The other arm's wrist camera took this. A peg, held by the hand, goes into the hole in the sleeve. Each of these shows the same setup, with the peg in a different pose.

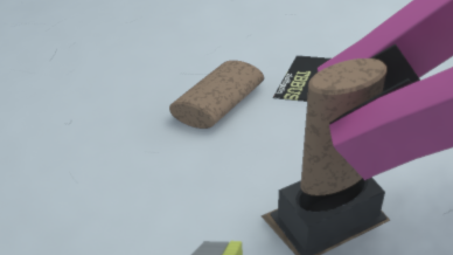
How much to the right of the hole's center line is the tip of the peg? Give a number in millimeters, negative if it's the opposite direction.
0.1

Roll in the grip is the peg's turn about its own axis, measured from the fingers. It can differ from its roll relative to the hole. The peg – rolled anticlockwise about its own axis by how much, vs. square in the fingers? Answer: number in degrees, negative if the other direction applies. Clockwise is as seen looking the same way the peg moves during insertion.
26

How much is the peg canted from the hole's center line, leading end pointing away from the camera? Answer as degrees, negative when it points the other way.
0

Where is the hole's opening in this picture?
(332, 190)

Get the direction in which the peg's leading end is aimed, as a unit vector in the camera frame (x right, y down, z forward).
[-0.11, 0.66, 0.74]

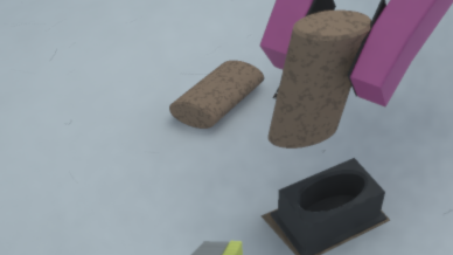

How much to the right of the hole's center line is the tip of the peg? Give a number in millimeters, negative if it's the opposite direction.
-12.1

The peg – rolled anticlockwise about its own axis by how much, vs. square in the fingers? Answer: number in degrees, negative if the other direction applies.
-32

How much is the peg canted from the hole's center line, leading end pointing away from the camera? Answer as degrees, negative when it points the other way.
0

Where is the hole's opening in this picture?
(332, 190)

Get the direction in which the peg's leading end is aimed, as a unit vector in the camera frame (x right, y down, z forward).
[-0.25, 0.64, 0.73]

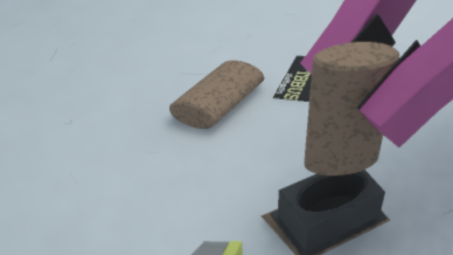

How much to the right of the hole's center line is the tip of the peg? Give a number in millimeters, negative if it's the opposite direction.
1.7

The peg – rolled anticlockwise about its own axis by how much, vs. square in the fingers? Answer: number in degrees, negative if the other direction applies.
-24

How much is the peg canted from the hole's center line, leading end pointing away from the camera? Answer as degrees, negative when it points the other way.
0

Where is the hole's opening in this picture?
(332, 190)

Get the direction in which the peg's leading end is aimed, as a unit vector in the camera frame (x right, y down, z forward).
[-0.12, 0.66, 0.74]
